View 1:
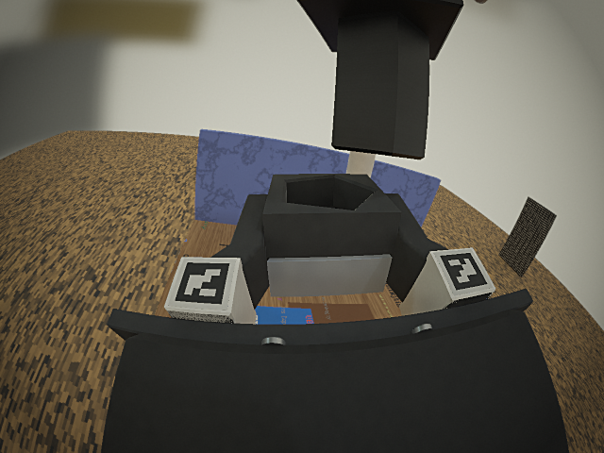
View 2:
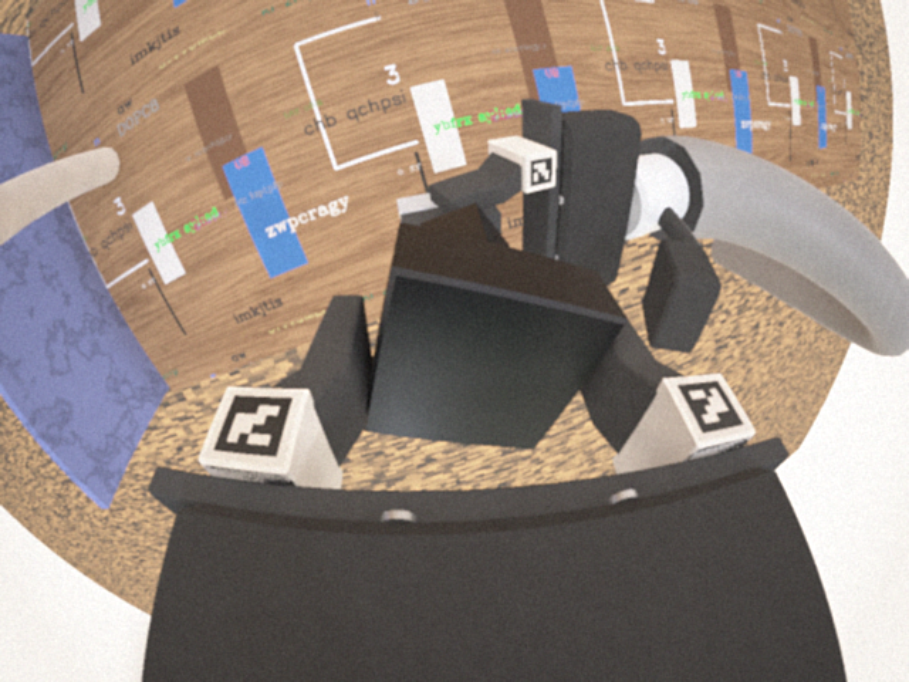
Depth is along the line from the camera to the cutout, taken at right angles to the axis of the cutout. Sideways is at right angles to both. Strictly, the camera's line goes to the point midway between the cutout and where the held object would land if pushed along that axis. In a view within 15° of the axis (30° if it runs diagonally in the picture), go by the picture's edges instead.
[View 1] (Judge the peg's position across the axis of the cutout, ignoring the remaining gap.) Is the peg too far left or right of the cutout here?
right
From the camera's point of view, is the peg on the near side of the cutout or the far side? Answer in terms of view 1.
The far side.
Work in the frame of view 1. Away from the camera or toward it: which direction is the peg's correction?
Toward the camera.
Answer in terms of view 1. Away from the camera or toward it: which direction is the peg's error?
Away from the camera.
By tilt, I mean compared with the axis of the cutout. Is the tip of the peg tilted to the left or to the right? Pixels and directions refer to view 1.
The tip is tilted to the left.
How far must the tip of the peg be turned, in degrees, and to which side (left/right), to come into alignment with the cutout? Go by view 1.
2 degrees, right
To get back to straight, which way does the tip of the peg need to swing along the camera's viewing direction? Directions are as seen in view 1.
Away from the camera
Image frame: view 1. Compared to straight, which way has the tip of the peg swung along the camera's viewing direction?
Toward the camera
